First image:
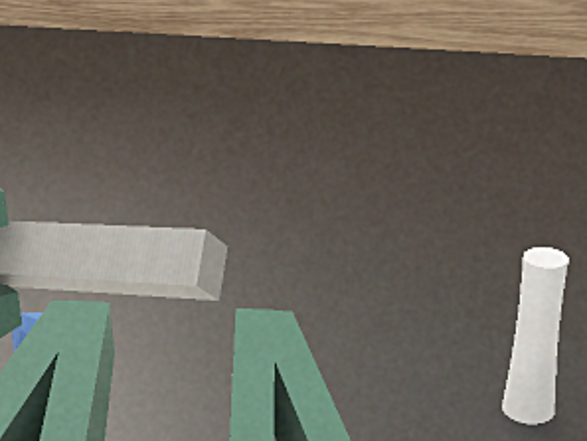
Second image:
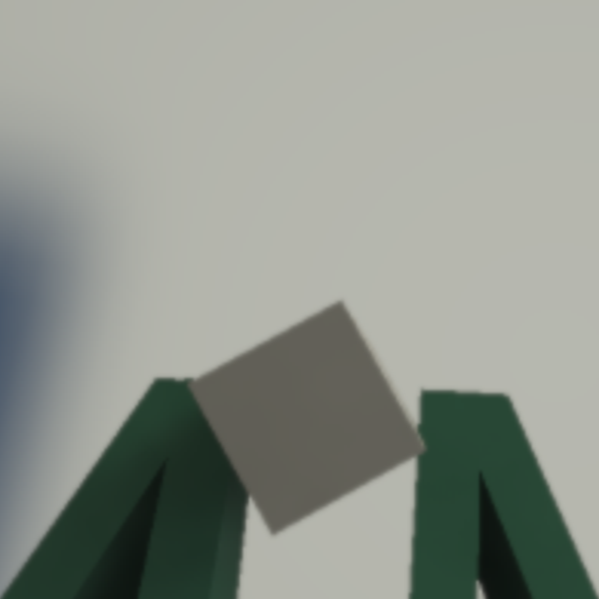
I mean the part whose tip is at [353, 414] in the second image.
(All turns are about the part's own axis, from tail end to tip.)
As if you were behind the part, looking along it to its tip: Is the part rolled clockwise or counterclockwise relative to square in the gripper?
Counterclockwise
